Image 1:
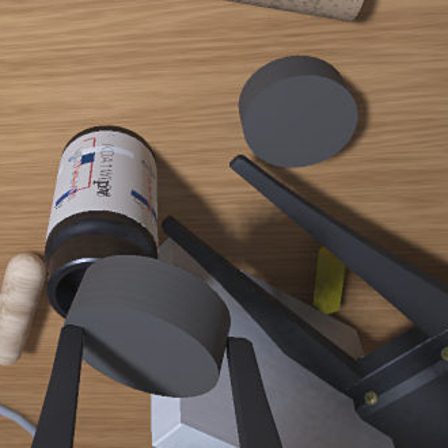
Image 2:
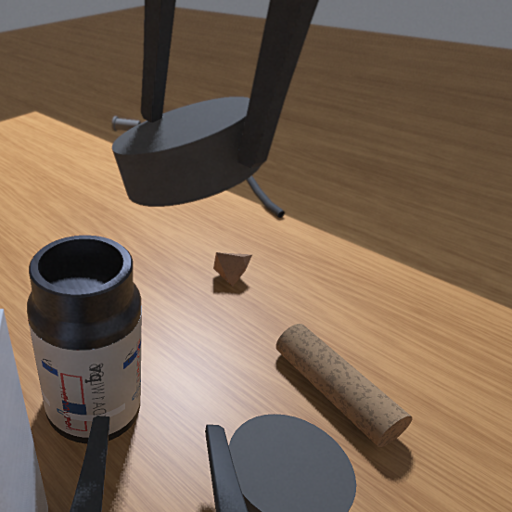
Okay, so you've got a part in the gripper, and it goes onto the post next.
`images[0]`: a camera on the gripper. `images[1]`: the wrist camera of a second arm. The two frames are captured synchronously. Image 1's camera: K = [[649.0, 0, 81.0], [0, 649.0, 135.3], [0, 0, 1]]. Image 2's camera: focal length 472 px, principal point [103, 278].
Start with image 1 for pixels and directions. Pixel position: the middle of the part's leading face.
[154, 302]
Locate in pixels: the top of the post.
[97, 296]
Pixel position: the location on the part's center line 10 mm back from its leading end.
[143, 338]
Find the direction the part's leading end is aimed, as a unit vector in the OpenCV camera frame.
[0.35, -0.66, 0.66]
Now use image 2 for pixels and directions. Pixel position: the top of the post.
[80, 262]
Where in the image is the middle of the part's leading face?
[193, 174]
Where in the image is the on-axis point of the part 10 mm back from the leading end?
[184, 139]
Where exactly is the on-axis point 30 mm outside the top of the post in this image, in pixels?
[72, 170]
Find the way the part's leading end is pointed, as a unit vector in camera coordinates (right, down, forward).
[0.33, 0.82, 0.47]
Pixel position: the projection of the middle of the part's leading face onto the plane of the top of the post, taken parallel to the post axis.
[186, 253]
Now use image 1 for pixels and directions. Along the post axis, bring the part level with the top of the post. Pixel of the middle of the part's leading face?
[154, 230]
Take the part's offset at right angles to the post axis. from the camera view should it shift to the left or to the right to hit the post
to the left
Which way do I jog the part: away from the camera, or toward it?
away
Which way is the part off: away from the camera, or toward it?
toward
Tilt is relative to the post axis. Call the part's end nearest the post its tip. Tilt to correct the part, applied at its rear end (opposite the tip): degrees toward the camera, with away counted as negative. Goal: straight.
10°
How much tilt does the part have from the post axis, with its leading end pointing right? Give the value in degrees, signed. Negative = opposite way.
16
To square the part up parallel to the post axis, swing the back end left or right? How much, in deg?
Right, 16 degrees
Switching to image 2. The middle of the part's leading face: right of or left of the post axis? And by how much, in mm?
Right, 32.2 mm
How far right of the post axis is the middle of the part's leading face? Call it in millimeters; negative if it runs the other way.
32.2
